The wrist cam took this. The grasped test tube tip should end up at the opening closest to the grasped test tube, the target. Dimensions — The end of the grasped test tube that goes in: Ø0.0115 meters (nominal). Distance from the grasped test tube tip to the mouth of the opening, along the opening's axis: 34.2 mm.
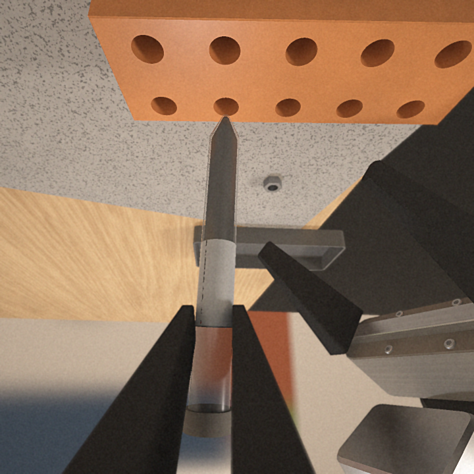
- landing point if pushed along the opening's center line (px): (227, 51)
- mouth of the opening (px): (224, 51)
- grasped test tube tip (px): (225, 117)
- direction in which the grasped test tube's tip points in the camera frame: [0.03, -0.94, 0.33]
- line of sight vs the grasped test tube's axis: 49°
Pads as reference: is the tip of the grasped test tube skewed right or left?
right
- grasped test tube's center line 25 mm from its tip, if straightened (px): (224, 173)
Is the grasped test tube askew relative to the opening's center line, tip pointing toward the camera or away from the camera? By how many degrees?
0°
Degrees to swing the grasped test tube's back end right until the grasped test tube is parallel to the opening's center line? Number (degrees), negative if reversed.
2
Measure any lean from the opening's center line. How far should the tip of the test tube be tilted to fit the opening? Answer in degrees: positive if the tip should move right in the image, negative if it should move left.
-2°
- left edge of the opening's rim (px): (208, 50)
